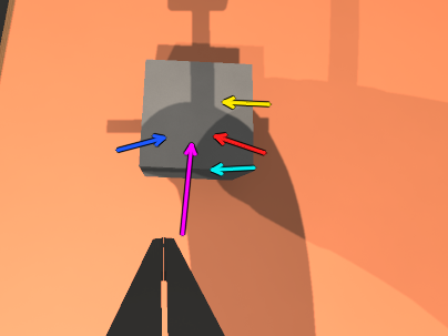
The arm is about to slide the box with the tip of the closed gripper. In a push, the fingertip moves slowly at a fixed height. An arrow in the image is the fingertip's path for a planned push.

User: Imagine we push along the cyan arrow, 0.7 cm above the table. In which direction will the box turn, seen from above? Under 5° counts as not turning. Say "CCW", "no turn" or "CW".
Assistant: CW
